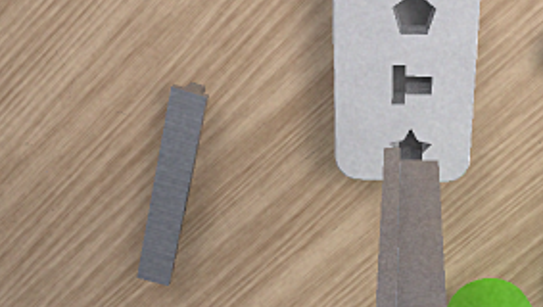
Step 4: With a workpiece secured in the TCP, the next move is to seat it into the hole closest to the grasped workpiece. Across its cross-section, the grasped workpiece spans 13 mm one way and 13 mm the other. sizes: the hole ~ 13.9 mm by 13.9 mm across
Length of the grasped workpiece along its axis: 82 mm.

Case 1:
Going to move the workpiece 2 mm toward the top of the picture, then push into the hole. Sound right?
Not yet. Tilt the workpiece's tail end 15 degrees toward the top of the picture, pivoting on its leading end. Then make that move, and guide it straight in.
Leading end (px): (411, 169)
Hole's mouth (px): (412, 85)
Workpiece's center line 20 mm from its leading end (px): (411, 221)
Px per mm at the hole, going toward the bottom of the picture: 2.9
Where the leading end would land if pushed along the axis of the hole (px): (411, 91)
